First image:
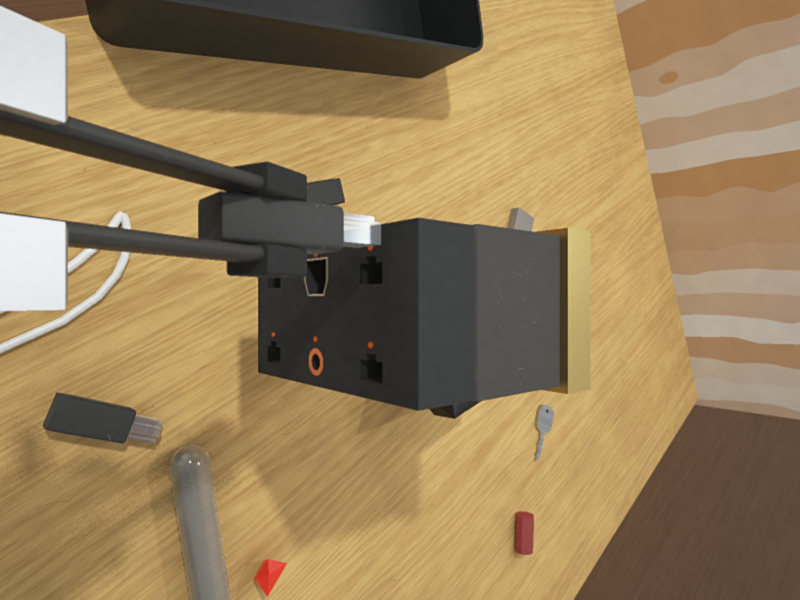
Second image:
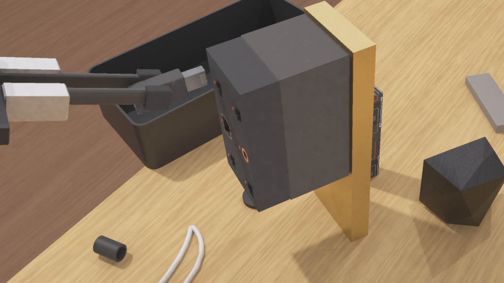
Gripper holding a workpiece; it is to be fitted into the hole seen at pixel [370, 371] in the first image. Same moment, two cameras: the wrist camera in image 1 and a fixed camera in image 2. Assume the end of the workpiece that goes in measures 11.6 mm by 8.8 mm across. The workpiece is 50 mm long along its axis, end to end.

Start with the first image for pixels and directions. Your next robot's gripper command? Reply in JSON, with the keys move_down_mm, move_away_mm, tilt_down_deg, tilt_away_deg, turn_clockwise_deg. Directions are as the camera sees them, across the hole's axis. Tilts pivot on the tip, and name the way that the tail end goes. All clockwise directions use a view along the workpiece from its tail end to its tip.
{"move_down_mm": 43.0, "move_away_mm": 6.6, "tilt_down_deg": 0, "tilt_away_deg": 0, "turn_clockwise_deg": 0}
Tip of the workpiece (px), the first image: (369, 235)
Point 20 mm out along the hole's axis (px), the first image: (317, 377)
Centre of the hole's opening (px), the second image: (238, 116)
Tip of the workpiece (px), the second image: (204, 75)
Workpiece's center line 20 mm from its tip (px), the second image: (176, 85)
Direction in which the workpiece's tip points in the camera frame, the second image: [0.91, -0.35, 0.23]
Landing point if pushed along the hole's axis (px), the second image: (212, 72)
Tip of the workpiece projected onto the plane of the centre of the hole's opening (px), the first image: (382, 236)
